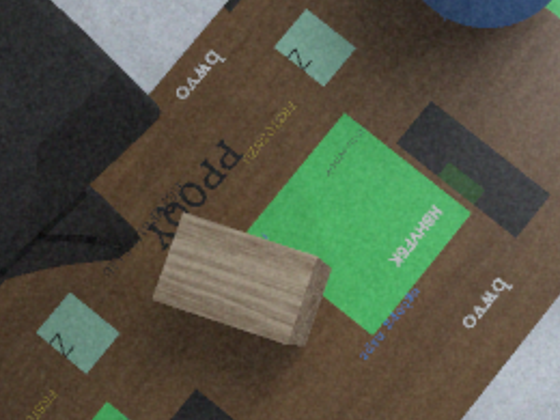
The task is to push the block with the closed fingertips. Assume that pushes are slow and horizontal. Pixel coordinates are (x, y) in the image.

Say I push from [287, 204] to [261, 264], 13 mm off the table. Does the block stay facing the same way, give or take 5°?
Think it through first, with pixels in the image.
In the image, it goes mostly down.
The center of mass is at [248, 283]. Projected to the push's height, it's at [253, 285].
The push's line passes through the center of mass.
Pushing down, through the center of mass, slides it with almost no turn.
Answer: Yes.
